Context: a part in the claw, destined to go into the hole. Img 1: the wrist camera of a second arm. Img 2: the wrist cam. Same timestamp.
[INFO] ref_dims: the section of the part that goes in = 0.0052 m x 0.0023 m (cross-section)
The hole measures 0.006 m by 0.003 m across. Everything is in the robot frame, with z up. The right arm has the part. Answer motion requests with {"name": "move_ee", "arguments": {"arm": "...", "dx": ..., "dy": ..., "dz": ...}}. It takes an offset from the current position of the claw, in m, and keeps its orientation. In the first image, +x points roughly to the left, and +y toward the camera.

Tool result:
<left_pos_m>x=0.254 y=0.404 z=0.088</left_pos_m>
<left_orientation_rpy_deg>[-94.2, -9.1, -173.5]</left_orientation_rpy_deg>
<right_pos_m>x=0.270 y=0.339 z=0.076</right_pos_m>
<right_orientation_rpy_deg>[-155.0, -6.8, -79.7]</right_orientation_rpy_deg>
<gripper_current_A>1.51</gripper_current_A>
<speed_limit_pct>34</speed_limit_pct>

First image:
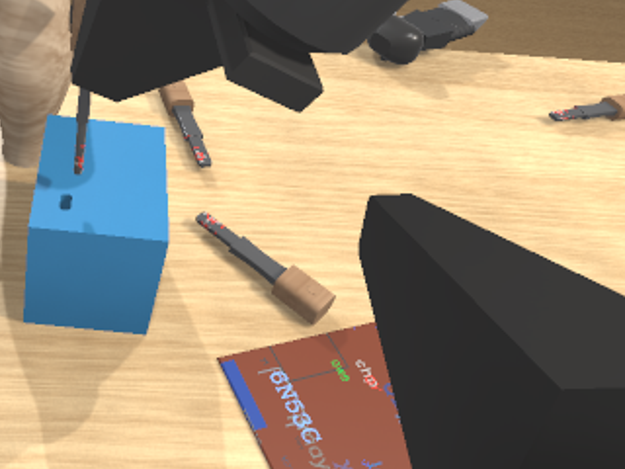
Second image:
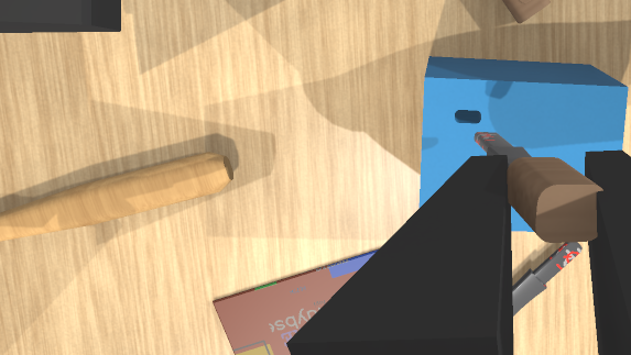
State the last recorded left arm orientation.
[-94.2, -9.1, -173.5]

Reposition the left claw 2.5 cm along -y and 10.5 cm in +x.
{"name": "move_ee", "arguments": {"arm": "left", "dx": 0.105, "dy": -0.025, "dz": 0.000}}
